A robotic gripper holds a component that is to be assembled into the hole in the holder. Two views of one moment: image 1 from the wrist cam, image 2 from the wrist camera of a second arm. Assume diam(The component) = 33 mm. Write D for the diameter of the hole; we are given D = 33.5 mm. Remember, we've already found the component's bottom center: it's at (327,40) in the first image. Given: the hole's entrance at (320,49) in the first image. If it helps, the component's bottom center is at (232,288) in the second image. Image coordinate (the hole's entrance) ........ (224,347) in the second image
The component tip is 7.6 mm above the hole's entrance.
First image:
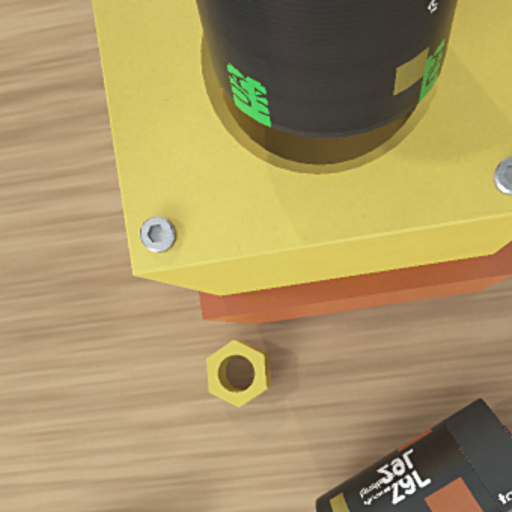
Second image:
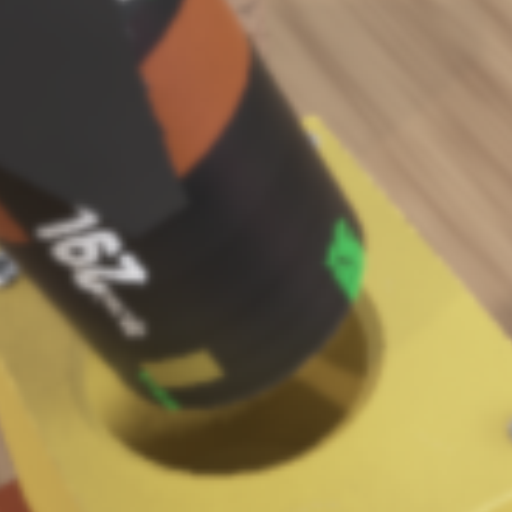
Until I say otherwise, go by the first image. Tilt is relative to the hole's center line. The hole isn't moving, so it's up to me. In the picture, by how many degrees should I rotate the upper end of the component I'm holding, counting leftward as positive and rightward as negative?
9°

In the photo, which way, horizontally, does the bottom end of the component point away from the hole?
Left

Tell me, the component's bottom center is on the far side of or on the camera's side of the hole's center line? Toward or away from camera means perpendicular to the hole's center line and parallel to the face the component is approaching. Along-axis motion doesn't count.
camera's side

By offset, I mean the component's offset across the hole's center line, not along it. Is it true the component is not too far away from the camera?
Yes

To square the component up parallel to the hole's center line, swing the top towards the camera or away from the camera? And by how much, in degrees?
towards, 19 degrees

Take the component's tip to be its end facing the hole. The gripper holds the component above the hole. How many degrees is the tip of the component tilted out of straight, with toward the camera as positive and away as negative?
+19°
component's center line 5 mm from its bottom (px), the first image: (326,10)
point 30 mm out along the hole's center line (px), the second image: (199,157)
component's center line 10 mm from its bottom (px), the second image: (192,235)
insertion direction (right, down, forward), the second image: [0.00, 0.57, 0.82]
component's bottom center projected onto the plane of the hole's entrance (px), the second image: (238,332)
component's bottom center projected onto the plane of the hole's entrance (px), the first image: (331,64)
